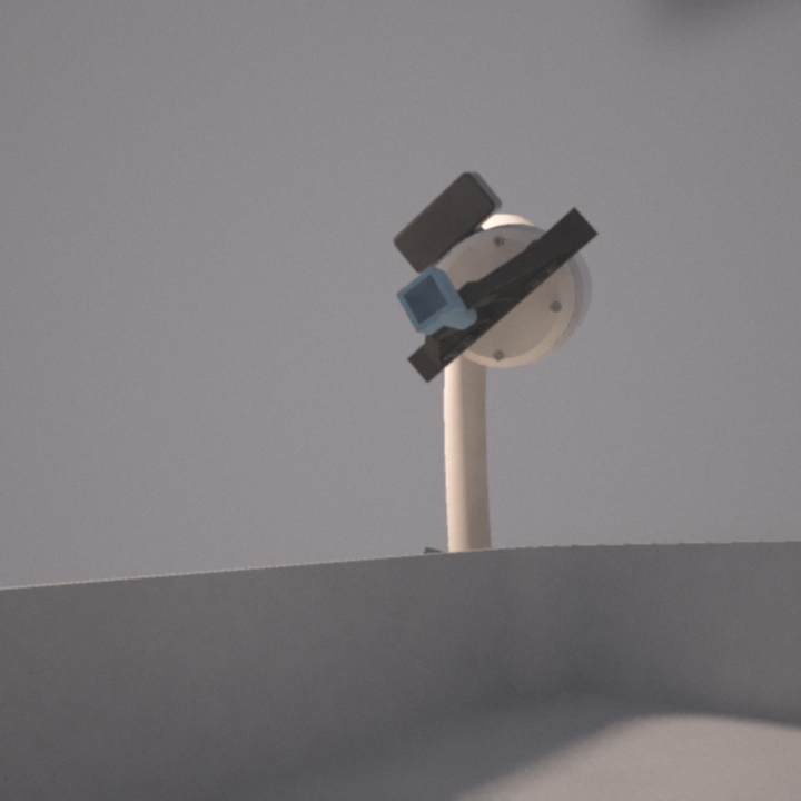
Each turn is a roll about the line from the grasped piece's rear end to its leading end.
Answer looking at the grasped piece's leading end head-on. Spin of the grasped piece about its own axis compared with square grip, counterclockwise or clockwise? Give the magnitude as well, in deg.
7.1° clockwise
